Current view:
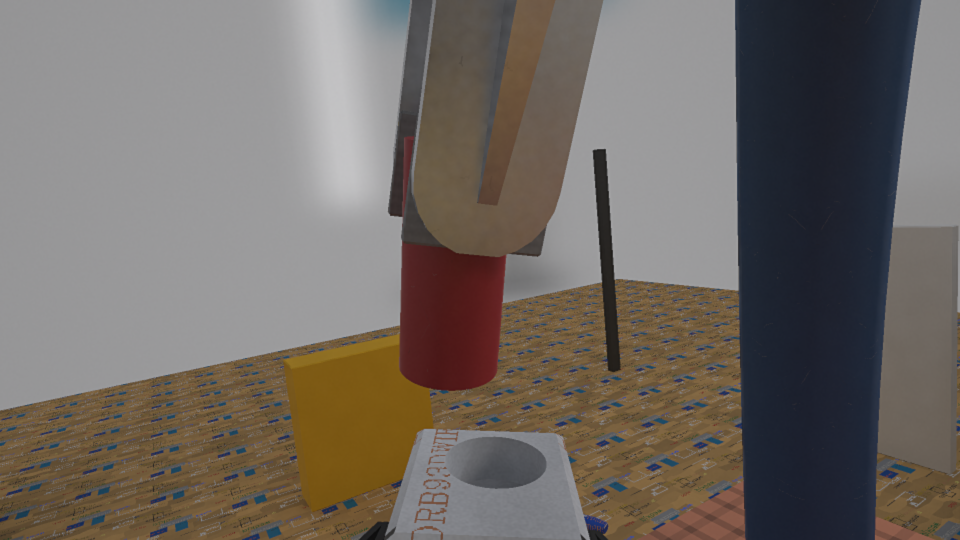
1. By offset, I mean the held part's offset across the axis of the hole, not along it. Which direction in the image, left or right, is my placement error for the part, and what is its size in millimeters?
Left, 9.9 mm

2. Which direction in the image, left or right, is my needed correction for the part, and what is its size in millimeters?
Right, 9.9 mm

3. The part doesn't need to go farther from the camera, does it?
Yes, it does.

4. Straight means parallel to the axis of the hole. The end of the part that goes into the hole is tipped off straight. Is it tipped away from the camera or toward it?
away

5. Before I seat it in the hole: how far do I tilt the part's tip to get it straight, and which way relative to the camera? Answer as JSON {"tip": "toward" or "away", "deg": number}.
{"tip": "toward", "deg": 8}

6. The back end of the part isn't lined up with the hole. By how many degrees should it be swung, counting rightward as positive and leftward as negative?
-2°

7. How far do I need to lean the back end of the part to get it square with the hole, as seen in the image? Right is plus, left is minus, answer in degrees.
-2°
